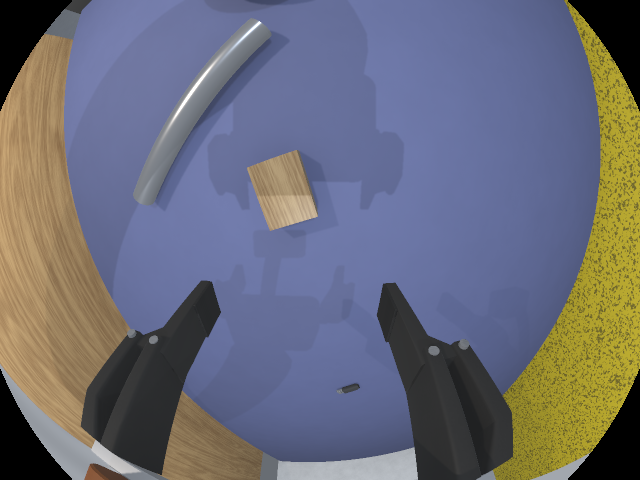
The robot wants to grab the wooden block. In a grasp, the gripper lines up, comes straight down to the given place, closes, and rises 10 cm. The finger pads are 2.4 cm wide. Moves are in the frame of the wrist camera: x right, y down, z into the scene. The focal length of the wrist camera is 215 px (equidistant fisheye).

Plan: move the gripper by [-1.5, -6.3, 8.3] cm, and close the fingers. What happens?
It's held firmly, and lifts cleanly.

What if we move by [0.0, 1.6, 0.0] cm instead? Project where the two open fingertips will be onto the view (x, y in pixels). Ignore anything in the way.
[219, 321] and [378, 324]

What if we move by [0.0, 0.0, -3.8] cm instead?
[181, 316] and [402, 323]

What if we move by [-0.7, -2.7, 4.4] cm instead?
[232, 249] and [356, 249]

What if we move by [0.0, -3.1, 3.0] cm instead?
[233, 244] and [369, 245]
